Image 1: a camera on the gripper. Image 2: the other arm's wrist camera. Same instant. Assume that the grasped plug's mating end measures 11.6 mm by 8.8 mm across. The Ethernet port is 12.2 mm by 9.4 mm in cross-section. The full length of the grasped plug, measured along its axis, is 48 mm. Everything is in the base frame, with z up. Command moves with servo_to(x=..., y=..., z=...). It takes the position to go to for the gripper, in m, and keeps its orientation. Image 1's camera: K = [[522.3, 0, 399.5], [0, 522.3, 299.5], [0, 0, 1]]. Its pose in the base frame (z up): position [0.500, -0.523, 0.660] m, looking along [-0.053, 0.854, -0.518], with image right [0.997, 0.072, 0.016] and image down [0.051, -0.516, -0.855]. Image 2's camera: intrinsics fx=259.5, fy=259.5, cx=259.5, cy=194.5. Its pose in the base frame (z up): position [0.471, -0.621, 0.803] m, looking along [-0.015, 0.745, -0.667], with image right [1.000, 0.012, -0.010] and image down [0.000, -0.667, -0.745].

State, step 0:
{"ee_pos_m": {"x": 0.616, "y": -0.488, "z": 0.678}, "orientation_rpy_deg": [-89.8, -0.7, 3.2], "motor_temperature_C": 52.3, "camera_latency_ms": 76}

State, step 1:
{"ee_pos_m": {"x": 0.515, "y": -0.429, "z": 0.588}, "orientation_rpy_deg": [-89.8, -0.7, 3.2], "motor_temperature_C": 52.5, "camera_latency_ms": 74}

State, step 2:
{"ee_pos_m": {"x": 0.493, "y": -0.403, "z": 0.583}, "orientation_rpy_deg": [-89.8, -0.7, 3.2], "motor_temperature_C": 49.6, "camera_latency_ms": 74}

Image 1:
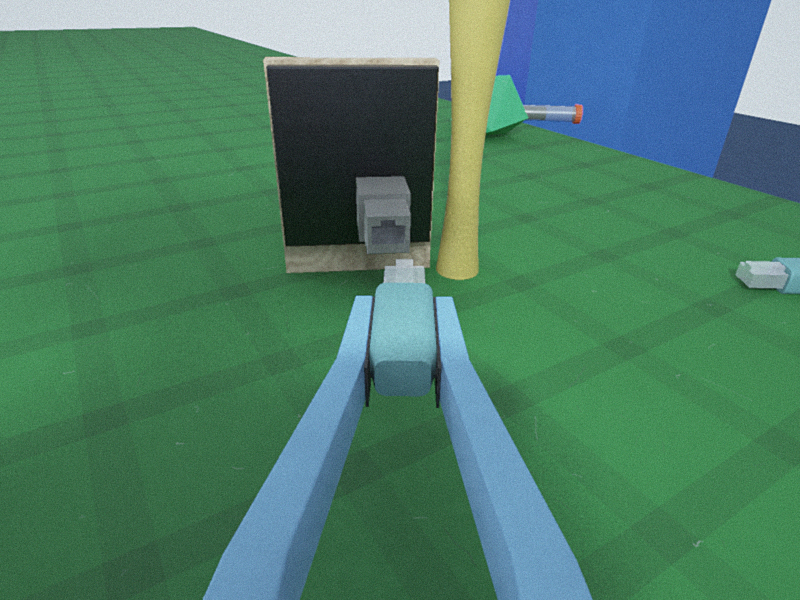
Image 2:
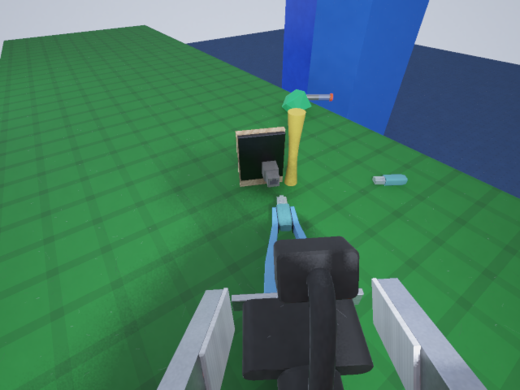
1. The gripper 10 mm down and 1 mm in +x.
servo_to(x=0.494, y=-0.403, z=0.573)
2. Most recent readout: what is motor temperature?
49.6 C
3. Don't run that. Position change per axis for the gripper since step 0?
{"x": -0.123, "y": 0.085, "z": -0.095}
